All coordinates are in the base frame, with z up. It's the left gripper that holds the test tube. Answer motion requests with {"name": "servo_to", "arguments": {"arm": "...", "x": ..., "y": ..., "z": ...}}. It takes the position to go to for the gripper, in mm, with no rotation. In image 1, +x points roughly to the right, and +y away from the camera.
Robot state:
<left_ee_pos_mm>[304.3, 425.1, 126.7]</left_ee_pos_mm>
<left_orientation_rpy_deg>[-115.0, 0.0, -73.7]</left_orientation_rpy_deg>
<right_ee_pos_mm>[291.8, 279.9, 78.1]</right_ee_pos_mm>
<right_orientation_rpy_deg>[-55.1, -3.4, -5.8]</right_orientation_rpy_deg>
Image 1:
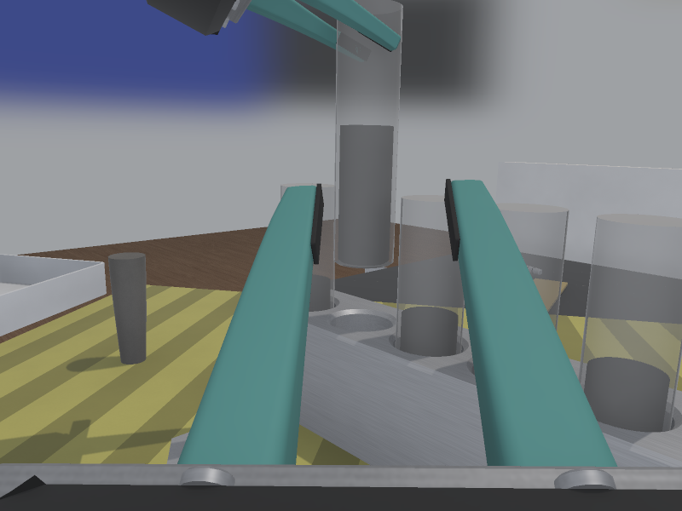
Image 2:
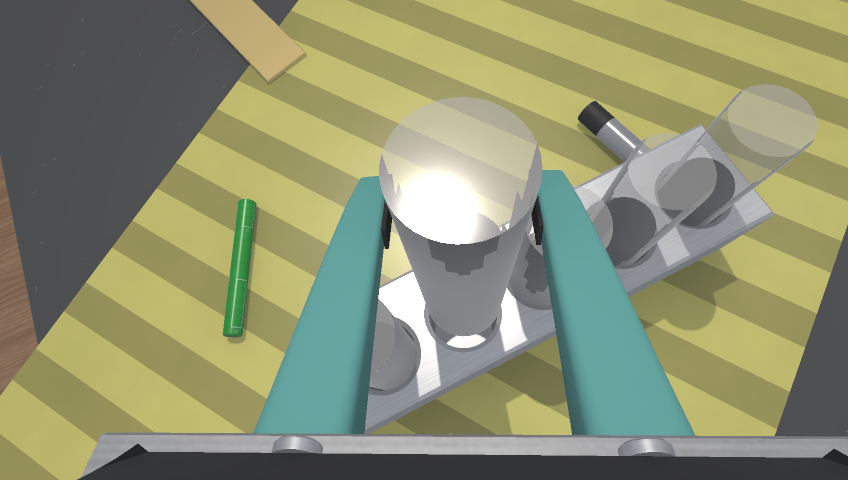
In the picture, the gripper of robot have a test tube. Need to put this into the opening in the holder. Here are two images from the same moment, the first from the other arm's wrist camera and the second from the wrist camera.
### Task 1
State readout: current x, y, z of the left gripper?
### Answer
[304.3, 425.1, 126.7]
